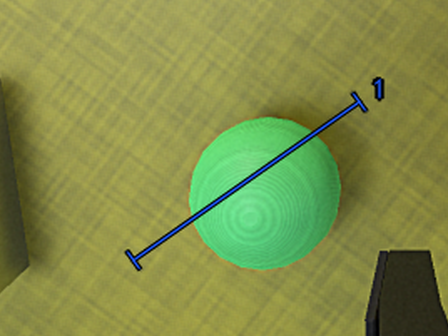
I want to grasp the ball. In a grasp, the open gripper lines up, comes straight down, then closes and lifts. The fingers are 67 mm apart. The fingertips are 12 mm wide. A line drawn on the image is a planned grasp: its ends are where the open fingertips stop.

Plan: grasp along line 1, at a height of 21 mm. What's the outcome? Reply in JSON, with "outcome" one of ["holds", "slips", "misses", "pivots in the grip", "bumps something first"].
{"outcome": "holds"}
